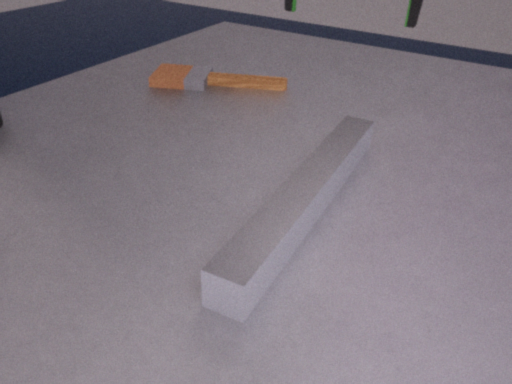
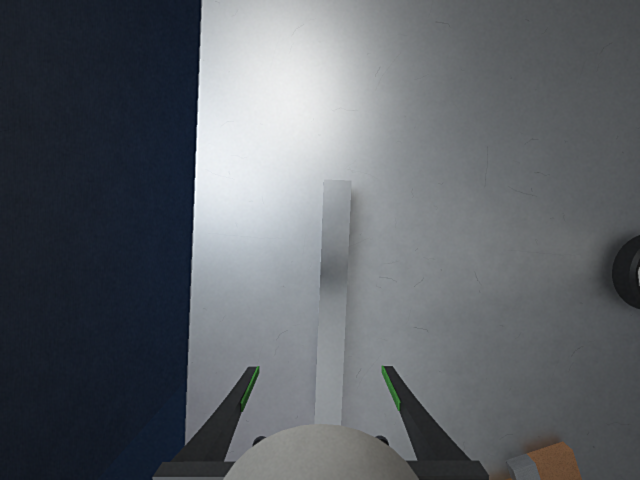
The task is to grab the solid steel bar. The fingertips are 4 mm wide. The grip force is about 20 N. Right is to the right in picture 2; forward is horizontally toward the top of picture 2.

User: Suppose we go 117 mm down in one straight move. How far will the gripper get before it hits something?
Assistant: All the way
